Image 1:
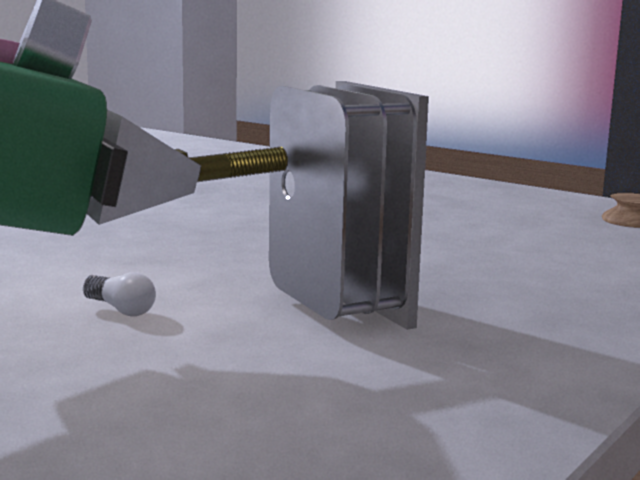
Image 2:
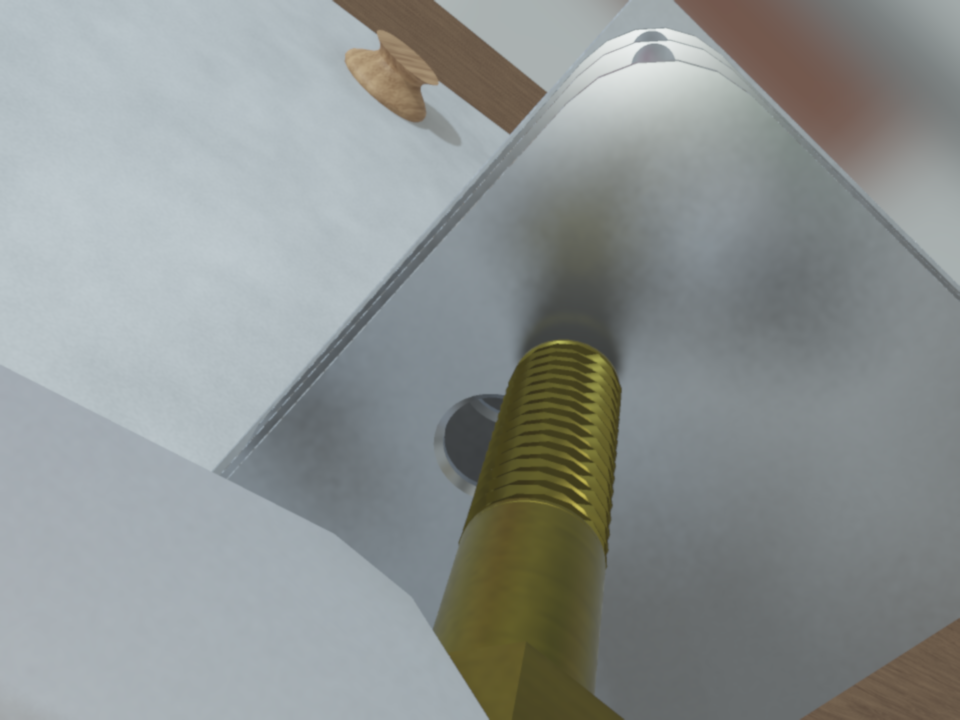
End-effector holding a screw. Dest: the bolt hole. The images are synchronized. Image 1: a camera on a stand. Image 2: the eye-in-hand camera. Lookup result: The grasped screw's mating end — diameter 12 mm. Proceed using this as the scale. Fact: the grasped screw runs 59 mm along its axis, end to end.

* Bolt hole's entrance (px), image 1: (287, 184)
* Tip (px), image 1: (282, 158)
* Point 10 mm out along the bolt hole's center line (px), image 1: (268, 185)
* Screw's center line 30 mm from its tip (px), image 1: (224, 166)
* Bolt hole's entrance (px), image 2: (494, 449)
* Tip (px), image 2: (565, 387)
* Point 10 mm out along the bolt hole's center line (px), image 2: (481, 496)
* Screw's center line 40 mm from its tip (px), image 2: (511, 660)
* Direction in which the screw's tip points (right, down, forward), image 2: [0.17, -0.45, 0.88]
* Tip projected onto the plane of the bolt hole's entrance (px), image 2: (567, 376)
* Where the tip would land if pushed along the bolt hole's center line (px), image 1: (288, 158)

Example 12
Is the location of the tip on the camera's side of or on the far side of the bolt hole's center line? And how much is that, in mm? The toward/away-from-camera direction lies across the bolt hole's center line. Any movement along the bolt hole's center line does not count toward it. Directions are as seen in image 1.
Camera's side, 2 mm

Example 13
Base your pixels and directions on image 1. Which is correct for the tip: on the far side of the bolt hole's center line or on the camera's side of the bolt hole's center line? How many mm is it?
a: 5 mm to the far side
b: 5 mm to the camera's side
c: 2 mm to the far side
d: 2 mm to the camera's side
d

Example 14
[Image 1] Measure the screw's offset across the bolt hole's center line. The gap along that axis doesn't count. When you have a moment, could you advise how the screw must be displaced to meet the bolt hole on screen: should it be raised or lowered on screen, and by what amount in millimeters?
Lowered, 12 mm

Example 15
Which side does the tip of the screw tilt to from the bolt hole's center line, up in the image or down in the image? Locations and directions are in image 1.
Up

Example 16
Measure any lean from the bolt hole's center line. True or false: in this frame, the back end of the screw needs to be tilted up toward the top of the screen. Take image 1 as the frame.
True

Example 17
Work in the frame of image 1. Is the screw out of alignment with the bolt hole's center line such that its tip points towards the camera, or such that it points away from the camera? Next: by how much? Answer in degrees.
0°

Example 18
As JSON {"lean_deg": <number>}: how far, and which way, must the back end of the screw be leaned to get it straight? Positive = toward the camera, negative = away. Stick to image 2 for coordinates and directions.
{"lean_deg": 3}

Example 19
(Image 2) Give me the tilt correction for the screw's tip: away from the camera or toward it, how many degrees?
Away from the camera, 3°

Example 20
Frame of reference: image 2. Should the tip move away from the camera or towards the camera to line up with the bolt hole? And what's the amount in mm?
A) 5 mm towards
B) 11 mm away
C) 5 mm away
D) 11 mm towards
B

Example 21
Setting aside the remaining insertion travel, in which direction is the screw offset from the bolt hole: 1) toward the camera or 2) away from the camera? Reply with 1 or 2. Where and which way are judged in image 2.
1
